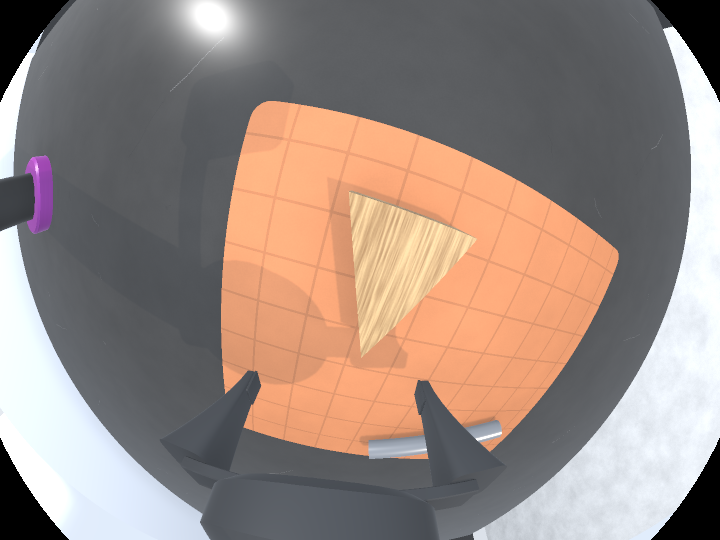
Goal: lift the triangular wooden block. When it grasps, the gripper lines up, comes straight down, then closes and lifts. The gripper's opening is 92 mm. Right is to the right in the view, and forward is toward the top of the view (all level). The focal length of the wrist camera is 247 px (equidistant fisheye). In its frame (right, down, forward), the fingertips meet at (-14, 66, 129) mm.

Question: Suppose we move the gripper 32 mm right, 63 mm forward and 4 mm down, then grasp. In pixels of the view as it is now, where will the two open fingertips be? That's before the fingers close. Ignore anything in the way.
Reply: (300, 278) and (489, 285)

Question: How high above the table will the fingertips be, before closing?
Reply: 16 mm

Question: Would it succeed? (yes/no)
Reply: yes
